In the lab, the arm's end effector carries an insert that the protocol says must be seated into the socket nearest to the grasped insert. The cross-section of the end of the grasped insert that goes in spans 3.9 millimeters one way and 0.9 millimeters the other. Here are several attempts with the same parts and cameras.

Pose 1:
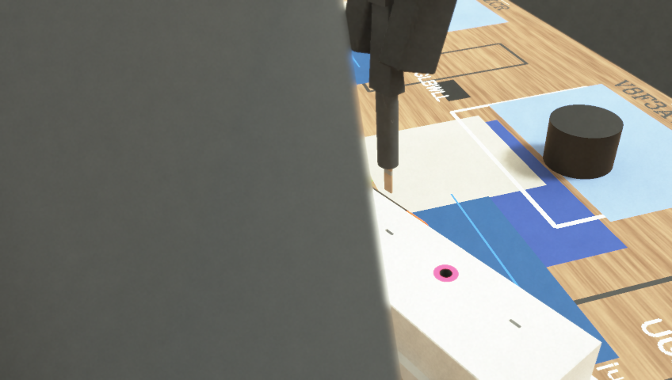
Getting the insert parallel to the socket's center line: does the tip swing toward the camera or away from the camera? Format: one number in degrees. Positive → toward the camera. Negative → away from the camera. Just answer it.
0.0
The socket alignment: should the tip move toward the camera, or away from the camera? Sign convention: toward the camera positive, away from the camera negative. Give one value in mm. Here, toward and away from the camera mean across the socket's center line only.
0.0
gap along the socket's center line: 19.4 mm

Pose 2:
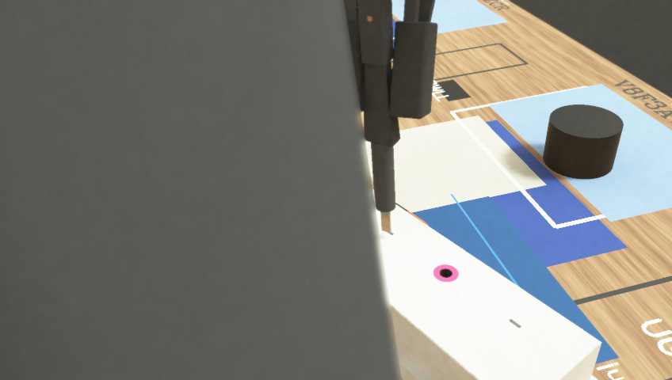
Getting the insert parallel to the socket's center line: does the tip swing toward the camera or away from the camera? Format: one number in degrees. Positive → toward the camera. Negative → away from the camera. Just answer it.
0.2
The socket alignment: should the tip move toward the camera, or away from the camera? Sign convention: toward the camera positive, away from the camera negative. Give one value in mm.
-2.3
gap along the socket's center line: 2.4 mm

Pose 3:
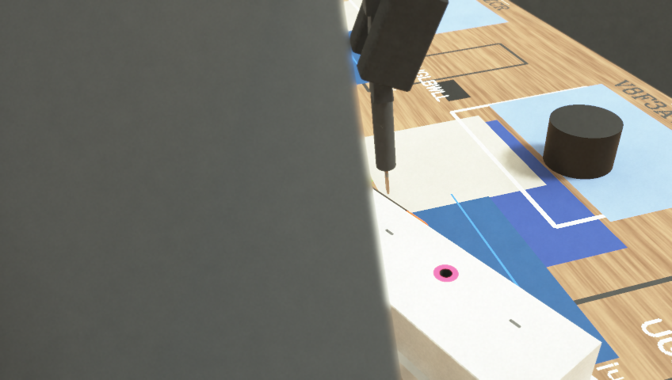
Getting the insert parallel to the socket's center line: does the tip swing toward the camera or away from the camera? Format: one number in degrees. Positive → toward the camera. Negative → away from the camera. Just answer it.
2.7
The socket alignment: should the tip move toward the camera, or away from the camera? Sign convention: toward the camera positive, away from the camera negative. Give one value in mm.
3.4
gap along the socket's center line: 16.9 mm

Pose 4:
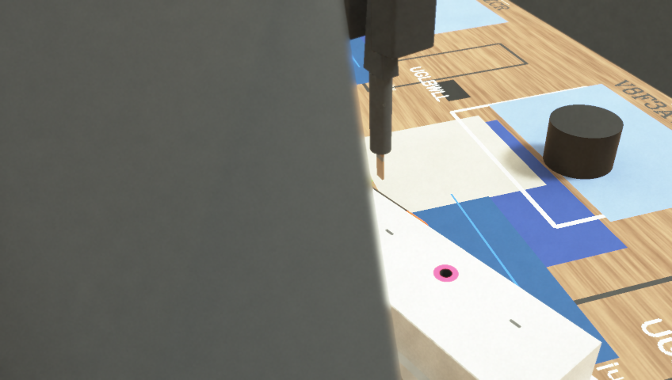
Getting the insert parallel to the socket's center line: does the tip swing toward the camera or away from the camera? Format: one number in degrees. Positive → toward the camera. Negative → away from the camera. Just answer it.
1.8
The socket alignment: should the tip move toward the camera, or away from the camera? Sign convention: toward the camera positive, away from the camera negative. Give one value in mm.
-2.7
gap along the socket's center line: 27.5 mm

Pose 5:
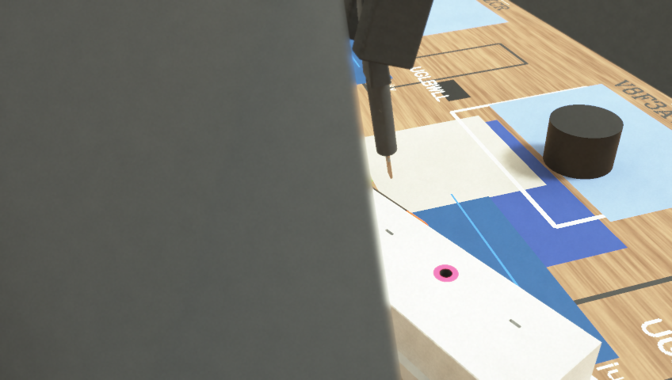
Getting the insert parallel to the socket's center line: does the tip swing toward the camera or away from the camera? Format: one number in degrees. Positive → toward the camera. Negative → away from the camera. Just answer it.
6.4
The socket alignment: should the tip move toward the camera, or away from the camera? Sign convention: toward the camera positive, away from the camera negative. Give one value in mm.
0.7
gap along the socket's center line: 25.8 mm

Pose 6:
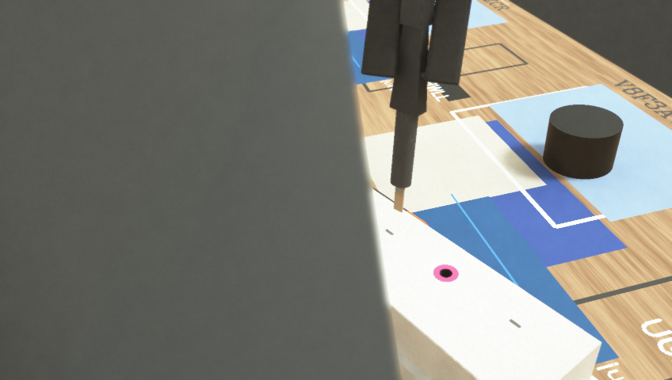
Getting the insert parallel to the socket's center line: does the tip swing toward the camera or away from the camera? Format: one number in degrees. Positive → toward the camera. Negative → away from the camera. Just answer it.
-4.0
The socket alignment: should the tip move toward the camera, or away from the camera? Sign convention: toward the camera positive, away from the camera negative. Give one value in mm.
-1.0
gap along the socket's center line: 11.3 mm

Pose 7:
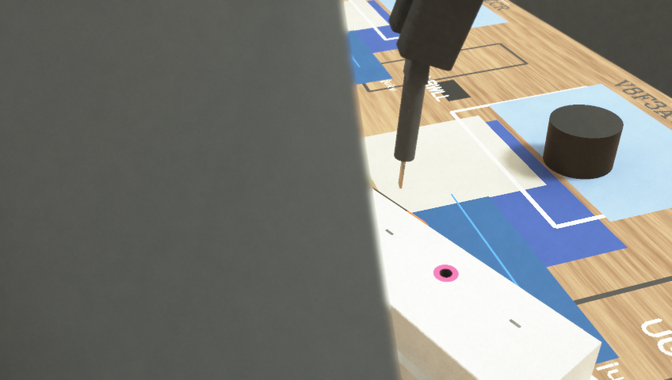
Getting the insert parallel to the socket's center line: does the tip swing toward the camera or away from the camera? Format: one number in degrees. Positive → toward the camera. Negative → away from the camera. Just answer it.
-3.6
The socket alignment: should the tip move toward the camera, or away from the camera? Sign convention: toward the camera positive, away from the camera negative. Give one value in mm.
-2.5
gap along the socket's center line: 23.5 mm

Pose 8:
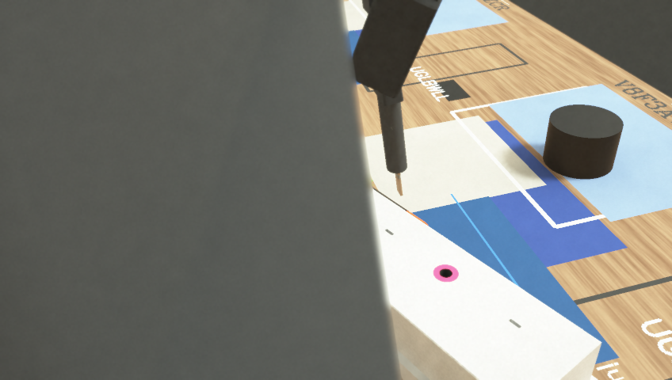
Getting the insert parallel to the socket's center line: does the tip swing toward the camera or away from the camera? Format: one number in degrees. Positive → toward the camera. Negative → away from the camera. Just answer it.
4.4
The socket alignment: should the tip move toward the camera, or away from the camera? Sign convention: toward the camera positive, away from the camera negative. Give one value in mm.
-1.9
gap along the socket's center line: 20.0 mm
